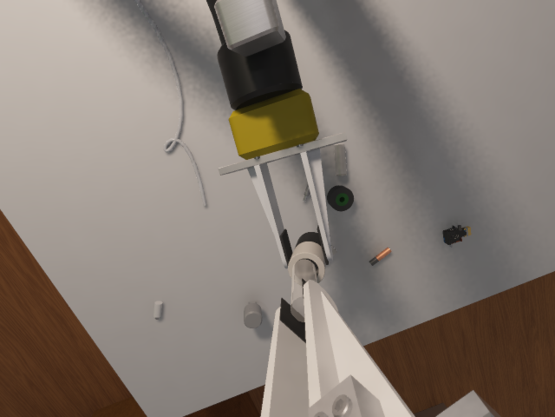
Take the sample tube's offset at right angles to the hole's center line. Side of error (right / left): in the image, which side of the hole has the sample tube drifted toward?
Left
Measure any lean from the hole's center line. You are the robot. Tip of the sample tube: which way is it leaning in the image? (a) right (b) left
b
